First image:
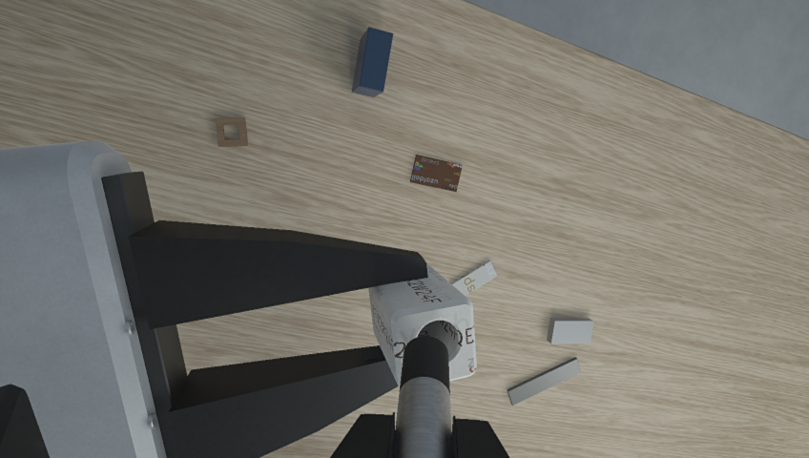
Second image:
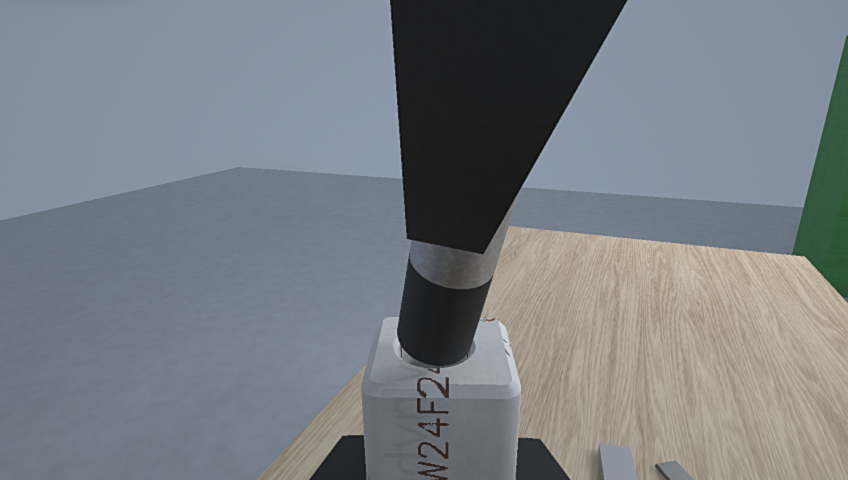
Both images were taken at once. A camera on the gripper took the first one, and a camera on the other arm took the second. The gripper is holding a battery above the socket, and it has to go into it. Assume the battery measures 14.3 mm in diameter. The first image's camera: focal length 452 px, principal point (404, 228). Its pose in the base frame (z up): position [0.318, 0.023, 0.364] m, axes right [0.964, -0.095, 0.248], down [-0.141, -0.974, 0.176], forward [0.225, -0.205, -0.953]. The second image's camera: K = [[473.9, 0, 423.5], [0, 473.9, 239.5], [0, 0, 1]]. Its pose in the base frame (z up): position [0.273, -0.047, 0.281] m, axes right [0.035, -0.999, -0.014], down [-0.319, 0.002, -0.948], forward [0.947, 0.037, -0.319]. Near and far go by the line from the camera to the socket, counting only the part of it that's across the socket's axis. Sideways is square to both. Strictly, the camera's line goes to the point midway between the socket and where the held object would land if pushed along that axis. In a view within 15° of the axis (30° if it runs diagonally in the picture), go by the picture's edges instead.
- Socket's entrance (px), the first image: (438, 342)
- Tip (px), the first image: (425, 354)
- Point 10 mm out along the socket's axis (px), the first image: (448, 355)
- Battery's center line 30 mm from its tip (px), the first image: (423, 427)
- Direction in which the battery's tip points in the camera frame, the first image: [0.06, -0.37, 0.93]
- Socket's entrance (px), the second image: (434, 344)
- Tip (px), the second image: (434, 335)
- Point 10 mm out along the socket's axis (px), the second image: (434, 300)
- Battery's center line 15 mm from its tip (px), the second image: (448, 277)
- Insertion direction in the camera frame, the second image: [0.01, 0.95, 0.32]
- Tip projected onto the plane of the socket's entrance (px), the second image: (434, 361)
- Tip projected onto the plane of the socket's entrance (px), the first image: (421, 346)
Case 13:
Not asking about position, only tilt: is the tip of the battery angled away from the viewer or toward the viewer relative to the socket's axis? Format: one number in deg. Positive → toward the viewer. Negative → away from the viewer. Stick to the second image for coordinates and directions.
-19
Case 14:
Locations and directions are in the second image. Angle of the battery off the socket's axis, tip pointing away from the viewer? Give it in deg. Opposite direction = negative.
19
